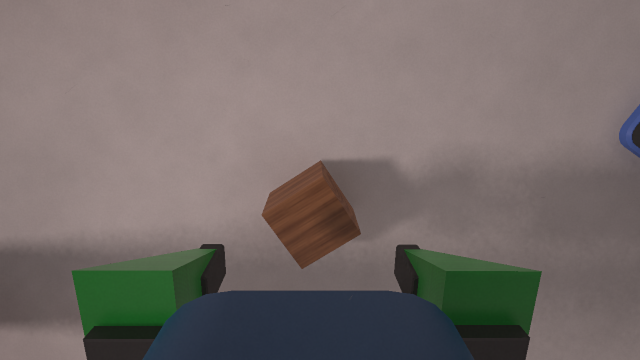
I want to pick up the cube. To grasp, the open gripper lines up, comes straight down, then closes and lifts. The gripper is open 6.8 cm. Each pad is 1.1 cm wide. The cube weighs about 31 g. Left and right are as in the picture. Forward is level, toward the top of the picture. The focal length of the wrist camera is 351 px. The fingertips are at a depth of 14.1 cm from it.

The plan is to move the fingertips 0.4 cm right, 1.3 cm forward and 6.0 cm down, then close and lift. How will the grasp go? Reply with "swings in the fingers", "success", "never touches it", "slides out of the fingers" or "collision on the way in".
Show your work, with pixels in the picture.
Open fingertips: (257, 186) and (379, 187)
Their height above the table: 1.8 cm
Way in: clear.
The fingers overlap it by 1.9 cm from their tips.
Width at the pads: 4.2 cm
Once gripped, the pads press on it about 20° from head-on.
Weight: about 31 g
Center of mass: (311, 211), 1.5 cm horizontally from the middle of where it's gripped
The pads can hold that.
Answer: success

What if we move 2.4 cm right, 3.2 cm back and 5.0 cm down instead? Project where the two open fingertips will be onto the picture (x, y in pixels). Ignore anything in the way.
(292, 266) and (413, 266)

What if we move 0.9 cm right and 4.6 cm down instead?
(264, 216) and (392, 217)

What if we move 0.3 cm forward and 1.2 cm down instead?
(231, 240) and (388, 240)

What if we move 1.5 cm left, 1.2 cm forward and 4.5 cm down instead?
(215, 195) and (348, 196)

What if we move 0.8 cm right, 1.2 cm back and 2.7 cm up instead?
(234, 329) and (434, 328)

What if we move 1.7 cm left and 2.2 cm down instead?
(199, 236) and (347, 237)

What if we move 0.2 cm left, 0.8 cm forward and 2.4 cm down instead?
(231, 217) and (378, 218)

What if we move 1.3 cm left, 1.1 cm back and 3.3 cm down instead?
(216, 247) and (352, 248)
